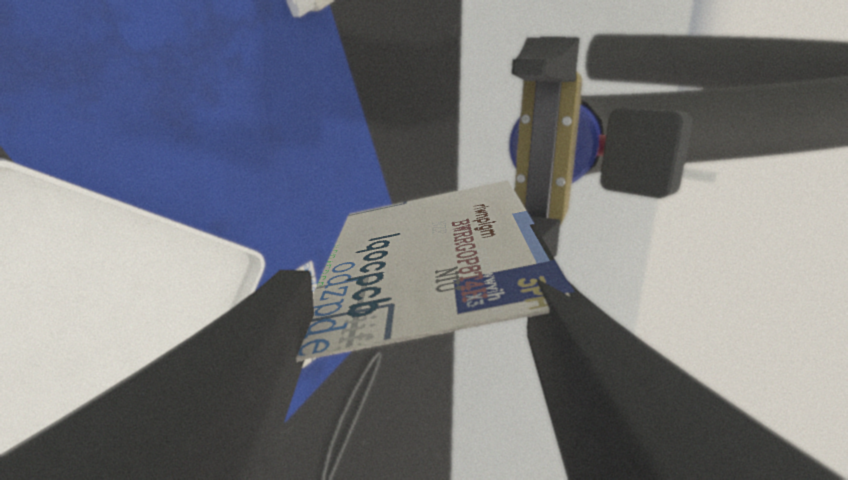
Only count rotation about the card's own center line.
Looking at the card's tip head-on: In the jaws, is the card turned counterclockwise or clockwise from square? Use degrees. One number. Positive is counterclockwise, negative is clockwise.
-14

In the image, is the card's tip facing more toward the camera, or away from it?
Away

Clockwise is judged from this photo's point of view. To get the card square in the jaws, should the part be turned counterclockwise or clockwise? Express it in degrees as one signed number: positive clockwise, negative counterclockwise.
+14

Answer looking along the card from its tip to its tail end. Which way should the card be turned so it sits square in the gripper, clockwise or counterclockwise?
Counterclockwise
